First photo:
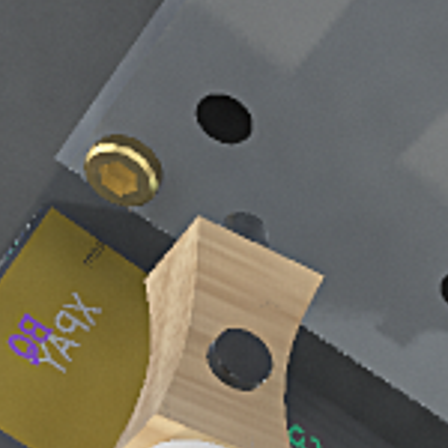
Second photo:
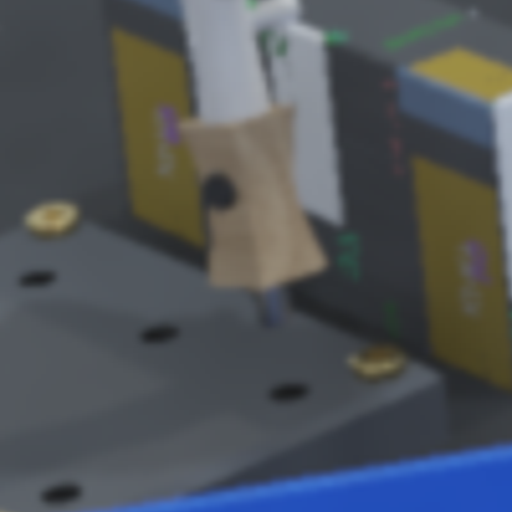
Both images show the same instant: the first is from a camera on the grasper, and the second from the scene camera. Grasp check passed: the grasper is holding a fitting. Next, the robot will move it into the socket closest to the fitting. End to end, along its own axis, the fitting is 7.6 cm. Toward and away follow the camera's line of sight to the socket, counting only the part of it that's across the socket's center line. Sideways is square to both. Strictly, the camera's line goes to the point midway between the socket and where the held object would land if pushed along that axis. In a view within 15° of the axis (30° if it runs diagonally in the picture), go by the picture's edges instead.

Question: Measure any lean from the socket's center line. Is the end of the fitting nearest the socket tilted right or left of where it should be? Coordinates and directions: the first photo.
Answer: left

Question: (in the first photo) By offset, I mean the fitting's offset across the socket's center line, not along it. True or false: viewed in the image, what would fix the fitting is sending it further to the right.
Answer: False

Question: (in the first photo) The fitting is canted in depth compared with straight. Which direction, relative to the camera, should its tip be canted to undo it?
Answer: Away from the camera

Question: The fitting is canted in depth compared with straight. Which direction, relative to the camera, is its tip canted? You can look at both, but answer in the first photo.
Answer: Toward the camera

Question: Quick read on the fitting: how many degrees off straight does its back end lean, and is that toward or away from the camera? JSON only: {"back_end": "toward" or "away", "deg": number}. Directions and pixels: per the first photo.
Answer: {"back_end": "away", "deg": 4.9}

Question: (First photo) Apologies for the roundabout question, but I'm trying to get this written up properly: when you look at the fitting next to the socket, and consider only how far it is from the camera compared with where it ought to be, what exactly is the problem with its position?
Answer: It's too far from the camera
